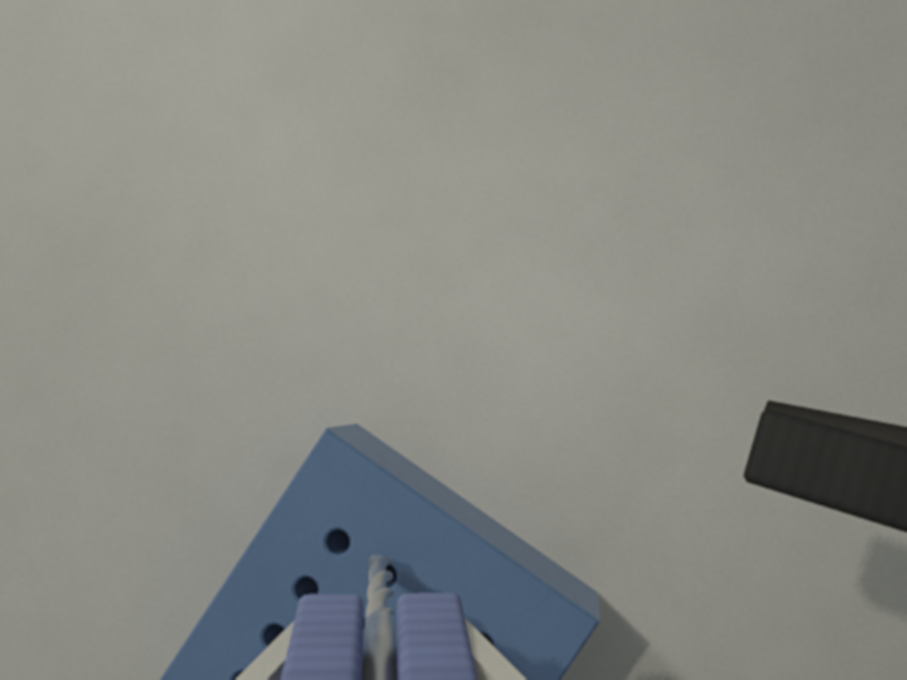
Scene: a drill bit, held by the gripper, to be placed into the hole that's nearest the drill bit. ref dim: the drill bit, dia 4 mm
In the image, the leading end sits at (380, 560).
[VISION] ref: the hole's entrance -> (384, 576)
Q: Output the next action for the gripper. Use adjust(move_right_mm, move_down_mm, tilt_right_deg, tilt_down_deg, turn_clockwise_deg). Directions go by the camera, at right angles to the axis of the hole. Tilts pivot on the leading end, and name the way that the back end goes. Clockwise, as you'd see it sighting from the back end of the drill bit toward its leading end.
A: adjust(0.0, 3.4, -12, -3, 0)
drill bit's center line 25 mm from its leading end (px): (380, 601)
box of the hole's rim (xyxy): [371, 563, 396, 589]
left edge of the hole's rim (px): (371, 576)
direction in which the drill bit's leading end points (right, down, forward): [-0.07, 0.01, 1.00]
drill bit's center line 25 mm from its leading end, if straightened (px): (344, 591)
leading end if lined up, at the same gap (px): (380, 579)
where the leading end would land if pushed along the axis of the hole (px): (384, 557)
